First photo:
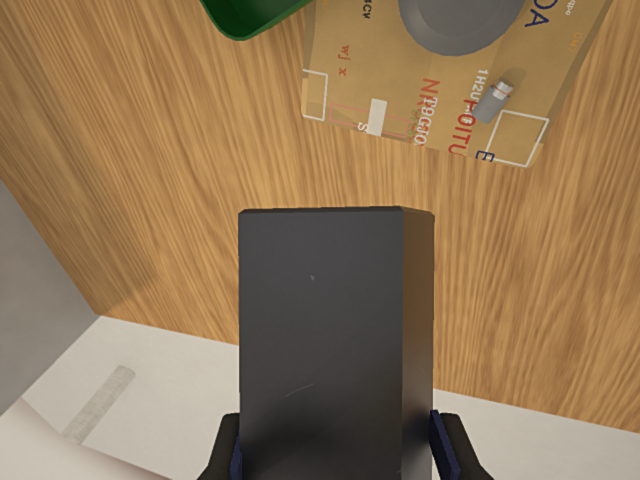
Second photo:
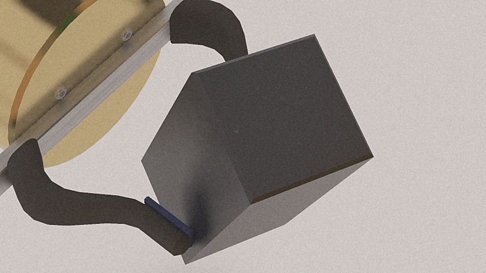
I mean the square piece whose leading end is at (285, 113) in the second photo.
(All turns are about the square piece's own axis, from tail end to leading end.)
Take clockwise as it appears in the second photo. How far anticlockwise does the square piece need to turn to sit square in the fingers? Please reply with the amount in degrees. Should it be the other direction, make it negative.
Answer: 25
